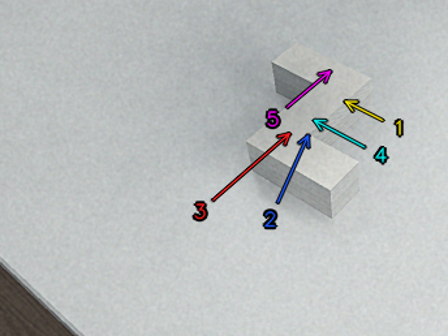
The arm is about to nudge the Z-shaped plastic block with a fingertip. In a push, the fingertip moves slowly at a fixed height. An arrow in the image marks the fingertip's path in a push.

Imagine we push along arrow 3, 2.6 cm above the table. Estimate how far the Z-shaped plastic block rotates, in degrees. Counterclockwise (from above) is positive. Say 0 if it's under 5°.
0
